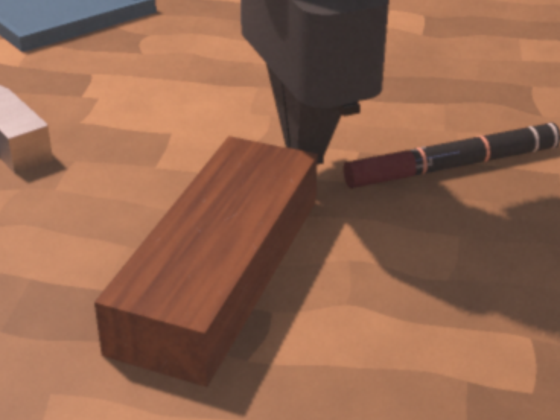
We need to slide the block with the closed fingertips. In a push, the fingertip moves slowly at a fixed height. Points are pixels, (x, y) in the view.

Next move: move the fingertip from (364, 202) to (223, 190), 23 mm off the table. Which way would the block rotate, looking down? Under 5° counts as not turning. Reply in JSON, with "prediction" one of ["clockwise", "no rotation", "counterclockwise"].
{"prediction": "counterclockwise"}
